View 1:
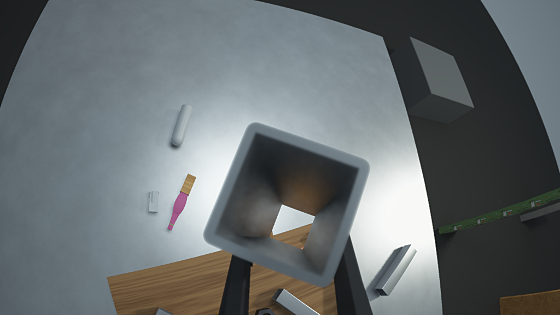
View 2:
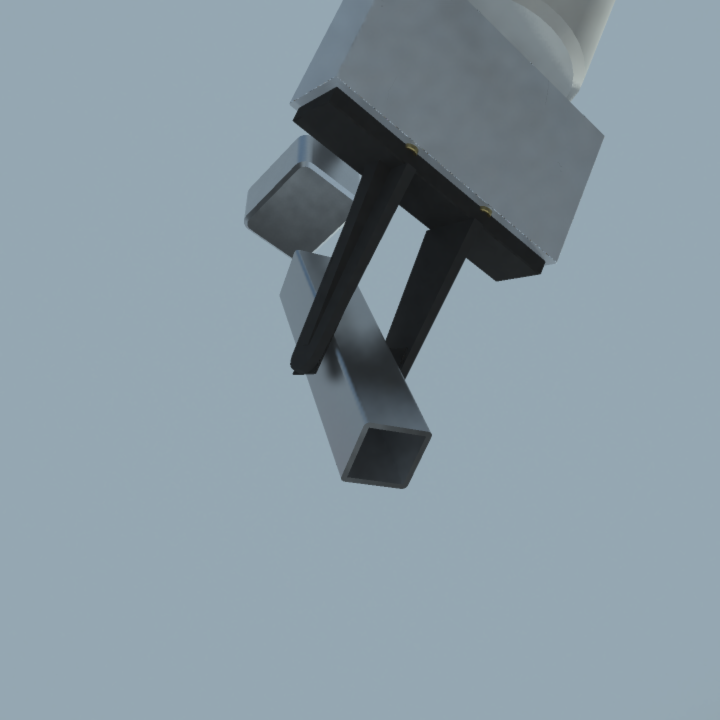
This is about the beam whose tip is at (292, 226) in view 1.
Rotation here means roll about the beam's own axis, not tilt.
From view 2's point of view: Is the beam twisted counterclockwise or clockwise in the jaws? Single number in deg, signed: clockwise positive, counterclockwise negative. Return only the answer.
-21
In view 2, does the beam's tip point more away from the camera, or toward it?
Toward
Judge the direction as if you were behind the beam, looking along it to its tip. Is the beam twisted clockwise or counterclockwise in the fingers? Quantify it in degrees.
Clockwise, 21°
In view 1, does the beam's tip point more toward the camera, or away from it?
Away
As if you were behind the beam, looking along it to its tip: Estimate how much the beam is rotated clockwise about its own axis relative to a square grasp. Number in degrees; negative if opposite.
+21
